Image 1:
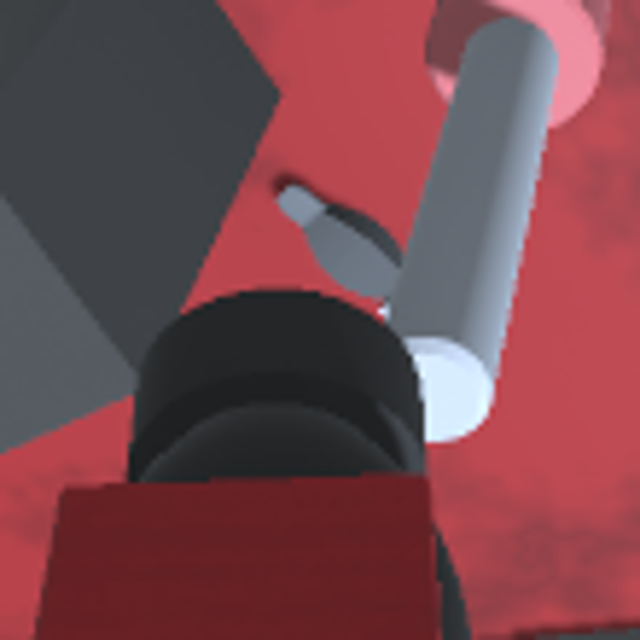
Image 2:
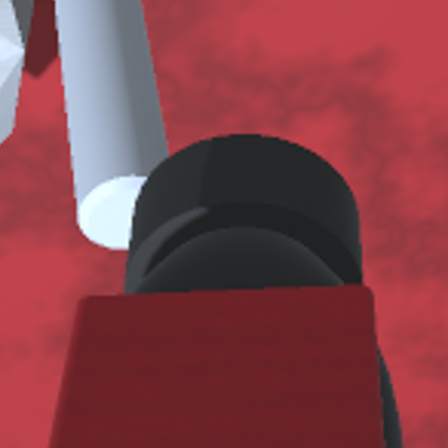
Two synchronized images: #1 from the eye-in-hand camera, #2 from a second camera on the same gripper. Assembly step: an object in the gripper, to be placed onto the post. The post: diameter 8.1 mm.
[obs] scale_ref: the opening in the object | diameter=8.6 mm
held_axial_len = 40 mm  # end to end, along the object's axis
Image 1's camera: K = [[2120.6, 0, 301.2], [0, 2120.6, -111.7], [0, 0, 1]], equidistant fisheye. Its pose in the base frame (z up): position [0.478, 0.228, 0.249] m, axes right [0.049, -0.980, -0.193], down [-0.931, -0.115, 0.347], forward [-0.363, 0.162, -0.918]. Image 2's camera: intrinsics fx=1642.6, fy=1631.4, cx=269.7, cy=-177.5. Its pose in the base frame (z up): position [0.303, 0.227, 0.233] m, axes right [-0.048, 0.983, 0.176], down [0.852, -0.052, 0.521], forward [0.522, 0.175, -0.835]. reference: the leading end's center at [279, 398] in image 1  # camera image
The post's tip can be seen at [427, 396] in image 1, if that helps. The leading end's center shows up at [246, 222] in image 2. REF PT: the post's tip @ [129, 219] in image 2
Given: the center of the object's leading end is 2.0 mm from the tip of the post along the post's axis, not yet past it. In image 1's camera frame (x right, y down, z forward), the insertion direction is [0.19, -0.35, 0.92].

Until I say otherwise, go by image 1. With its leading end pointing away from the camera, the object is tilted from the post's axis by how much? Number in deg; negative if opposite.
-3.1
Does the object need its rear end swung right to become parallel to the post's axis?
No
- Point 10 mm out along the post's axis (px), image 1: [403, 488]
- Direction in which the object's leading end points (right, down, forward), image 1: [0.01, -0.44, 0.90]
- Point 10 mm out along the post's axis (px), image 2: [143, 314]
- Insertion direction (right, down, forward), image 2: [-0.18, -0.52, 0.84]
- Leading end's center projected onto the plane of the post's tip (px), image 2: [242, 205]
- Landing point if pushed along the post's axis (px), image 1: [285, 381]
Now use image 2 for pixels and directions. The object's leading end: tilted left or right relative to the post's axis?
Right
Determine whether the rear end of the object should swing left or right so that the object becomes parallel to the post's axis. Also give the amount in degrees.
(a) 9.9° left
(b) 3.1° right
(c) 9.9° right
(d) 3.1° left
c
